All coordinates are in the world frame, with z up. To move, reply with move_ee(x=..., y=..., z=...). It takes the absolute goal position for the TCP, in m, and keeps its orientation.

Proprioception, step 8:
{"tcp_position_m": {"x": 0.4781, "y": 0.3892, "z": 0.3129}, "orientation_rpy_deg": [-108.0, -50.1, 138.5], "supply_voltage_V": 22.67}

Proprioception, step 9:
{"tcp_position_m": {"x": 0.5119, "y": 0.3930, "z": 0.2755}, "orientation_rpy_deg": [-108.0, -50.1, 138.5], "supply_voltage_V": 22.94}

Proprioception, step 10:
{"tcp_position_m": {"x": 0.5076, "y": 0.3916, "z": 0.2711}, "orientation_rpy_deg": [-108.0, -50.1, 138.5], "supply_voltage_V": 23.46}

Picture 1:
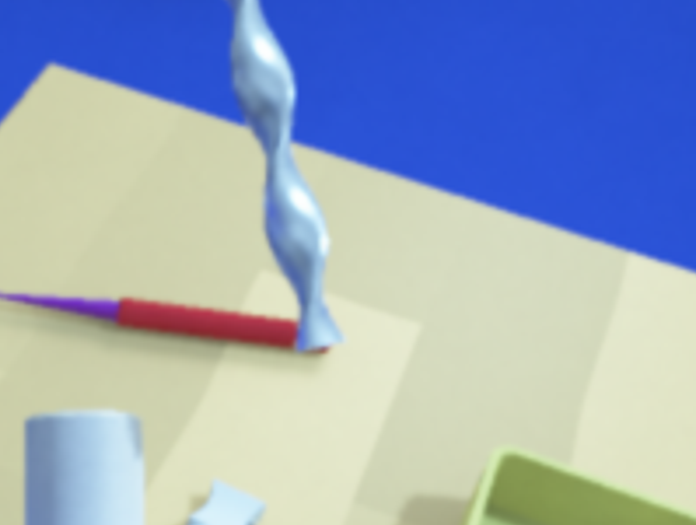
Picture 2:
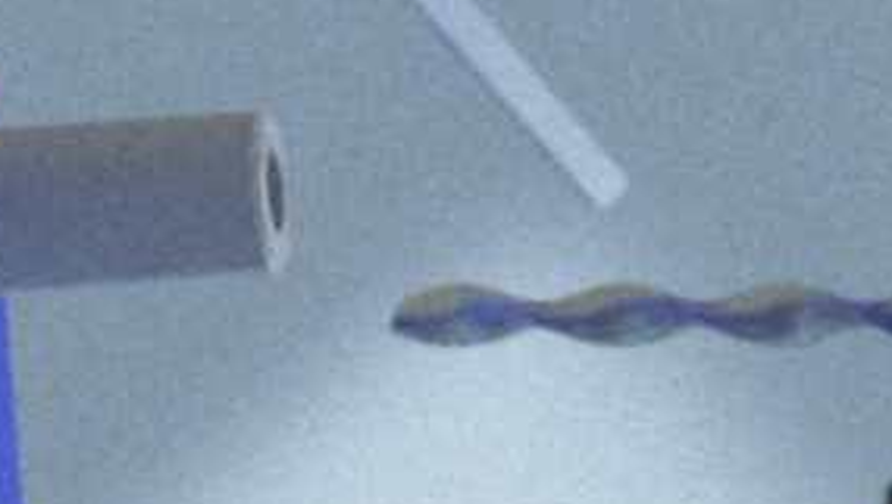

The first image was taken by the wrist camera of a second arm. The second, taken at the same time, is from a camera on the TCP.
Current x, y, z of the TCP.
{"x": 0.5076, "y": 0.3916, "z": 0.2711}
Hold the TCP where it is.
move_ee(x=0.5076, y=0.3916, z=0.2711)
